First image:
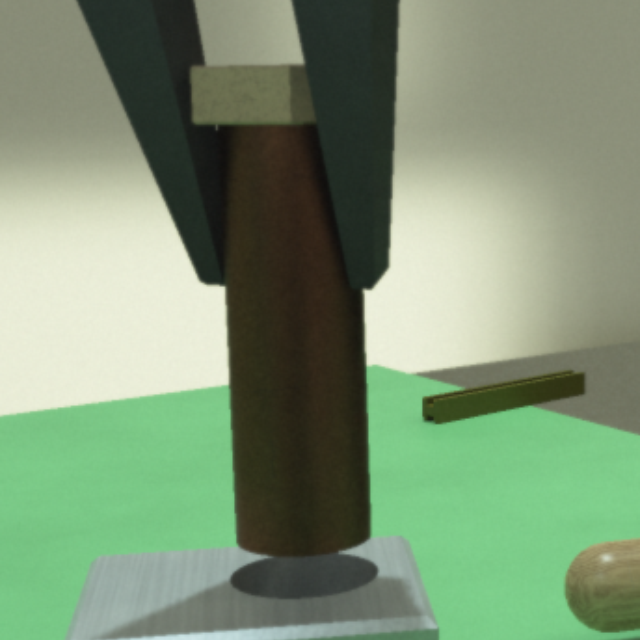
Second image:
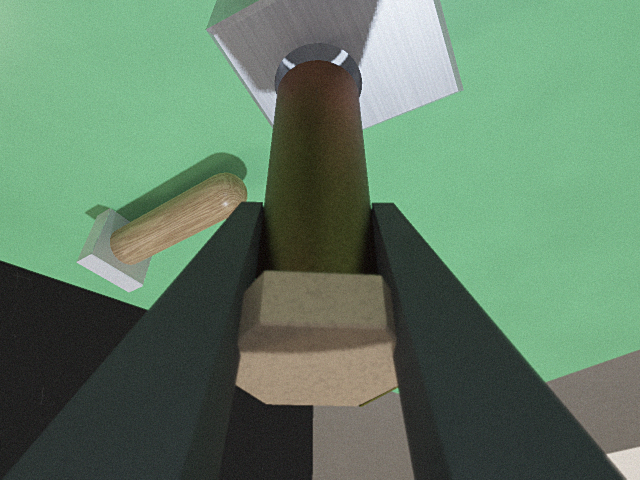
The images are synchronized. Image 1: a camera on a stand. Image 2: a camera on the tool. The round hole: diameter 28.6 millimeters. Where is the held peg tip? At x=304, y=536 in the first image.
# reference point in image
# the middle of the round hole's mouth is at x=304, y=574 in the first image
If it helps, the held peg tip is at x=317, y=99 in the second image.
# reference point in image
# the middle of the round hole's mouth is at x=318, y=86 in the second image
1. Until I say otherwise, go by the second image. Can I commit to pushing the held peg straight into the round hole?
Yes. It's lined up and straight, so slide it straight in.
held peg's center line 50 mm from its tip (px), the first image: x=294, y=280
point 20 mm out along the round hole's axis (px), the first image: x=300, y=474
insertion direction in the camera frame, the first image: [0.01, 0.99, 0.15]
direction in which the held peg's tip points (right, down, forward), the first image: [0.01, 0.99, 0.15]
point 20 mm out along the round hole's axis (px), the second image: x=318, y=122
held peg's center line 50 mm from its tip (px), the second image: x=317, y=214
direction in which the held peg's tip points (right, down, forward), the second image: [0.00, -0.76, 0.65]
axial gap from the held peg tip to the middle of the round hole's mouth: 7.5 mm
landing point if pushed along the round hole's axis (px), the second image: x=317, y=86
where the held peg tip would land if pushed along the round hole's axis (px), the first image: x=305, y=574

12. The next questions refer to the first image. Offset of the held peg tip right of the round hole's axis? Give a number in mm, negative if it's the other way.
0.2
